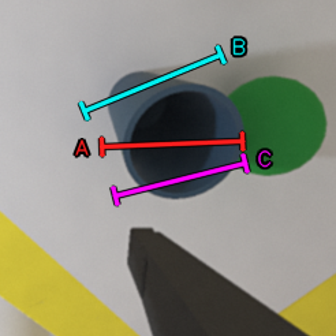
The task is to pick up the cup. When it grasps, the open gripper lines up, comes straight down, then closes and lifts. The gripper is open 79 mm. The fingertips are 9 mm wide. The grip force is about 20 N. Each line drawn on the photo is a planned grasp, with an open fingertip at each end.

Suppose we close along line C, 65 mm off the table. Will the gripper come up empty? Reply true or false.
true
